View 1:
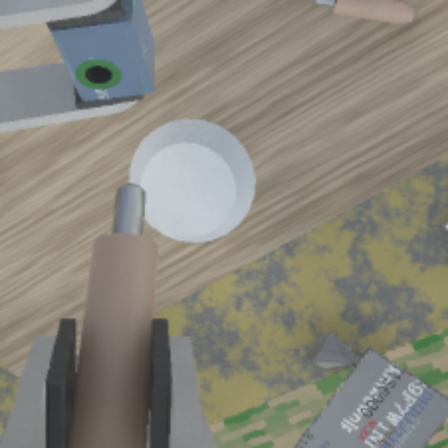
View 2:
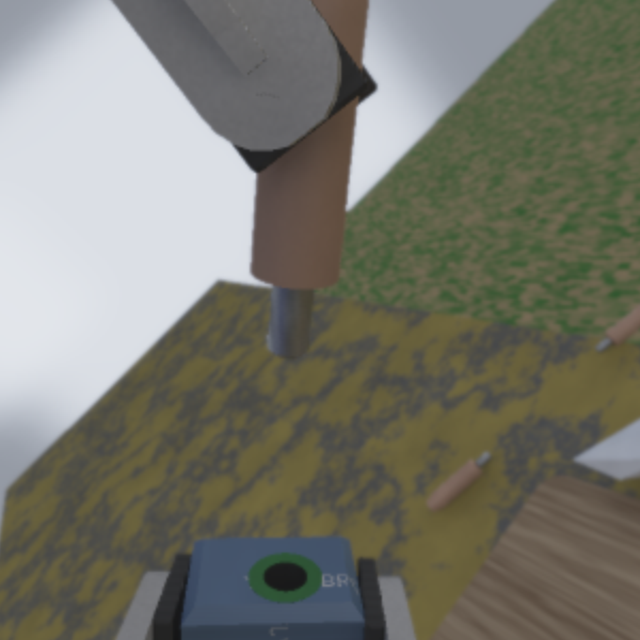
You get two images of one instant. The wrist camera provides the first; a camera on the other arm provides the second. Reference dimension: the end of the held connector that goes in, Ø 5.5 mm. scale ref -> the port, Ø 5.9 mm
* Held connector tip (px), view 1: (131, 188)
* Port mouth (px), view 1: (98, 74)
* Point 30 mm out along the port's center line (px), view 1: (88, 200)
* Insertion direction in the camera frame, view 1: [-0.02, -0.77, 0.64]
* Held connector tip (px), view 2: (287, 353)
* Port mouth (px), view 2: (285, 576)
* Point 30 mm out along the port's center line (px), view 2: (293, 366)
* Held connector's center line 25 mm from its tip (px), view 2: (304, 164)
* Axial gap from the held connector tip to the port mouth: 28.6 mm
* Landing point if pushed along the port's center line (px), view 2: (281, 539)
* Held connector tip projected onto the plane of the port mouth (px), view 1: (135, 69)

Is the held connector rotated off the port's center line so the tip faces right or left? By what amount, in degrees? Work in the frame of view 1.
Right, 3°

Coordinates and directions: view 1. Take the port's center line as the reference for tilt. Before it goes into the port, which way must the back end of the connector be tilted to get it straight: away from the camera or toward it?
The back end must be tilted 3° toward the camera.

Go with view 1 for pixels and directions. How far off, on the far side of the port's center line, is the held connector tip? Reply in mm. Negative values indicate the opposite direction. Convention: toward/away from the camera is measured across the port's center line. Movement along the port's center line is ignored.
-2.6

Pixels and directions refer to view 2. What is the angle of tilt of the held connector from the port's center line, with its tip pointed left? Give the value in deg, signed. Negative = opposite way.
3
